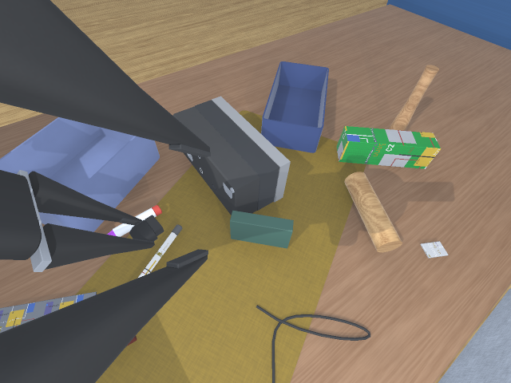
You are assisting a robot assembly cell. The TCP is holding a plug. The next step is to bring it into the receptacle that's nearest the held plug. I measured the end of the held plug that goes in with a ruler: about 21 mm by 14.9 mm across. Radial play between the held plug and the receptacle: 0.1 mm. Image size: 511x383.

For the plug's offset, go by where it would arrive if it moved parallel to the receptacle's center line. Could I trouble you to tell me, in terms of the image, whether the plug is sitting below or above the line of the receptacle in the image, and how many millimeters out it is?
Above, 3 mm

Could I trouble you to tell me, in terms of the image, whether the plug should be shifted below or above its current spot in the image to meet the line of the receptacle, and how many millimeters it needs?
Below, 3 mm

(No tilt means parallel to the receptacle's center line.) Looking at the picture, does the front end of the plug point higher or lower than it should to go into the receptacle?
higher
